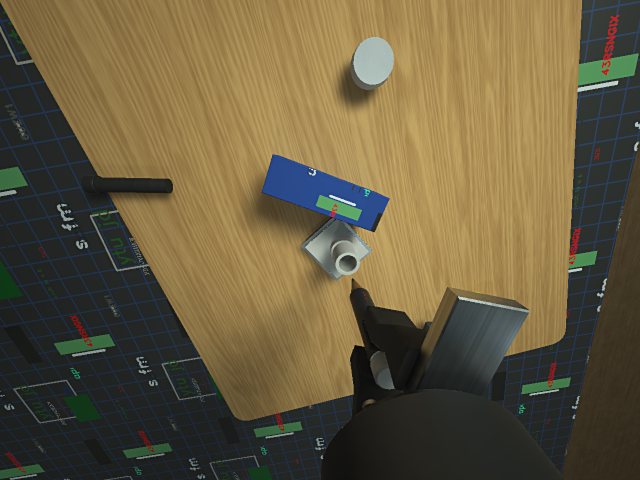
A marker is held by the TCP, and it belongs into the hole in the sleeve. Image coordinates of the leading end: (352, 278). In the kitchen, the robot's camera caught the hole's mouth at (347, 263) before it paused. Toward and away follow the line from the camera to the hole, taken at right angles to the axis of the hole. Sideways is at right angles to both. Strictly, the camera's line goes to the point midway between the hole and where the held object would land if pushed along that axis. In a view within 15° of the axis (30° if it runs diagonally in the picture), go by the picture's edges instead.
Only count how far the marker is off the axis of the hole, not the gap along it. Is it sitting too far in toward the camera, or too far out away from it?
Too far out away from it
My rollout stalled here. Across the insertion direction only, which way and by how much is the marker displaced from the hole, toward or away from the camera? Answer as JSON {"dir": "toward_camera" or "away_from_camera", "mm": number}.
{"dir": "away_from_camera", "mm": 11}
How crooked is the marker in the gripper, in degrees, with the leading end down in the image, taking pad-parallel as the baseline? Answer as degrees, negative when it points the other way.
+1
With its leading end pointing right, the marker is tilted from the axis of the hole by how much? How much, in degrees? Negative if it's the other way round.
-1
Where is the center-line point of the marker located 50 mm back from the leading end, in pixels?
(366, 313)
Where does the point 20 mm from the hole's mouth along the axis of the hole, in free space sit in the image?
(351, 274)
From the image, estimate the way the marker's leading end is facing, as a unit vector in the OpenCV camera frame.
[-0.05, -0.30, 0.95]
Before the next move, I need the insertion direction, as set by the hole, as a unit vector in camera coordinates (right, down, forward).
[-0.04, -0.31, 0.95]
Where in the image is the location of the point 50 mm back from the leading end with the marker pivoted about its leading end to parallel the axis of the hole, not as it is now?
(365, 314)
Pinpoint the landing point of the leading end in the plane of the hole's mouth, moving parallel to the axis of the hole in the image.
(351, 274)
